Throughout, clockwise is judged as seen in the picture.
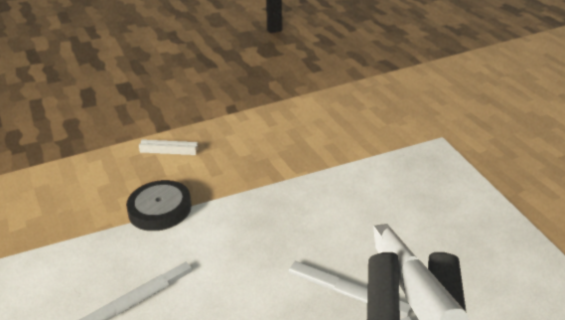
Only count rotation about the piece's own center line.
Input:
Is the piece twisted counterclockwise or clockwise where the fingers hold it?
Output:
Counterclockwise
